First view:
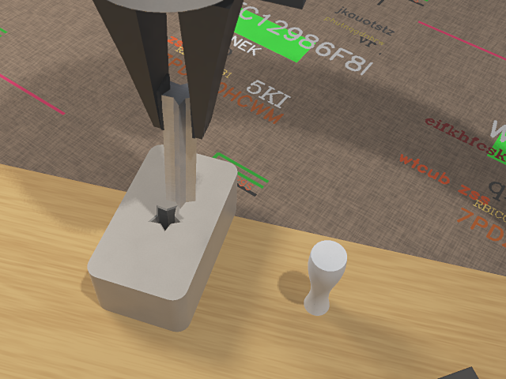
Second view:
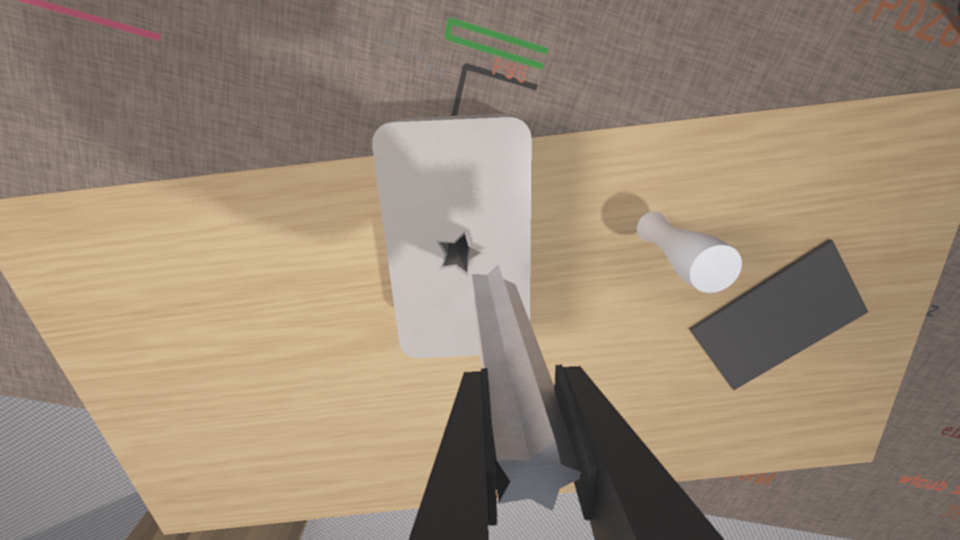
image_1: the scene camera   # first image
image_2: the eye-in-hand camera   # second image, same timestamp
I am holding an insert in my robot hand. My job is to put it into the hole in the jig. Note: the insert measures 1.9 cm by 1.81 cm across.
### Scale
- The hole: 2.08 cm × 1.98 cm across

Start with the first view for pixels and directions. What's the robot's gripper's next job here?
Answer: Swing the insert's tail end 3 degrees to the left, pivoting on its tip. Move the insert 11 mm to the left and 8 mm further from the camera. Then slide it straight in.
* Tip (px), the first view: [181, 196]
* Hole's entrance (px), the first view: [166, 217]
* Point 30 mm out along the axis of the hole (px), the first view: [162, 191]
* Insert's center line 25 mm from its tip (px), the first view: [180, 172]
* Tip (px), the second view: [491, 285]
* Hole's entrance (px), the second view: [459, 254]
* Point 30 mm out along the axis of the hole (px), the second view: [458, 279]
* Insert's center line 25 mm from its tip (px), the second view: [498, 314]
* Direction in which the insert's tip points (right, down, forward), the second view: [-0.07, -0.37, 0.93]
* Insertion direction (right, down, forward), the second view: [-0.03, -0.39, 0.92]
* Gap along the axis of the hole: 33 mm
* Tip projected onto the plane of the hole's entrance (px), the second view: [487, 257]
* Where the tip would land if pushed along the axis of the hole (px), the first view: [183, 225]
